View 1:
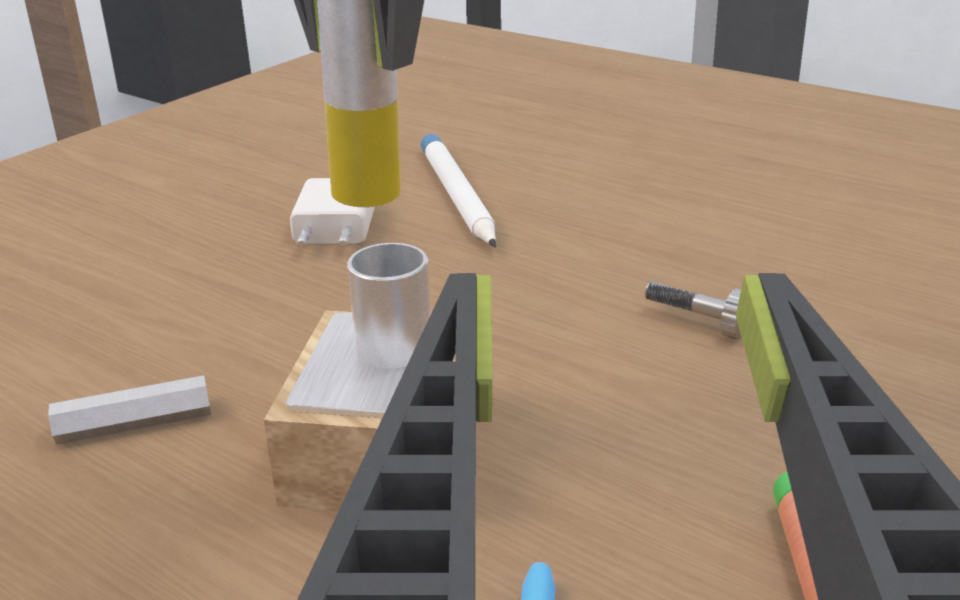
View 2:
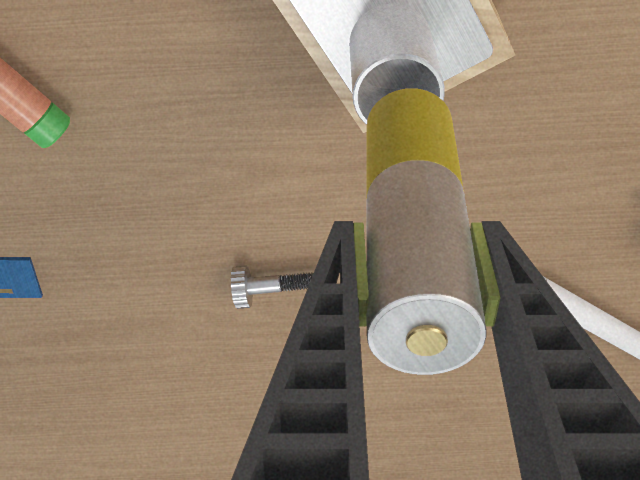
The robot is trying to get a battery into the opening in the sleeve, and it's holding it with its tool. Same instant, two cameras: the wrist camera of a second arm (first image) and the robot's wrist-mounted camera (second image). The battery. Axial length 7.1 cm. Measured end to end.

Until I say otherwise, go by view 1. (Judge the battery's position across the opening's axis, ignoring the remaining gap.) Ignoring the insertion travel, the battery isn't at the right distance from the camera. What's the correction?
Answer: Move it farther from the camera.
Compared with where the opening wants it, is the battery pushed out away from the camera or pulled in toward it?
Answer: Pulled in
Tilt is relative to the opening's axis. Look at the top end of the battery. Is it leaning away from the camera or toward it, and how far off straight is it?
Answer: Toward the camera, 2 degrees
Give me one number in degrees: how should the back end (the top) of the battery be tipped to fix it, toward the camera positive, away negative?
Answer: -2°
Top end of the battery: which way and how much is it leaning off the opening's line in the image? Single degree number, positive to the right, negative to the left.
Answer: 2°
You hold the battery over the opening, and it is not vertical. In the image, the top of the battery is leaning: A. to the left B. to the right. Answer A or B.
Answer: B
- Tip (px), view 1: [366, 192]
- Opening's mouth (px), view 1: [387, 260]
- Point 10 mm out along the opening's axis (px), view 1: [385, 231]
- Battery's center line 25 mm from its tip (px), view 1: [361, 114]
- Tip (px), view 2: [409, 125]
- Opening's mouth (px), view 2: [398, 96]
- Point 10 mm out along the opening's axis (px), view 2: [401, 115]
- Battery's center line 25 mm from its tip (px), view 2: [414, 185]
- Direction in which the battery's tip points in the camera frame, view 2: [0.05, -0.65, 0.76]
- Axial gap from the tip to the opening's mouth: 25.5 mm
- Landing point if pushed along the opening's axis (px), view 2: [400, 75]
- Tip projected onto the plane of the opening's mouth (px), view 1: [372, 267]
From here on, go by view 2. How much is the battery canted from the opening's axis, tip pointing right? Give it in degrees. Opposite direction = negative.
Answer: +3
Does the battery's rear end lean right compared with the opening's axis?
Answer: No
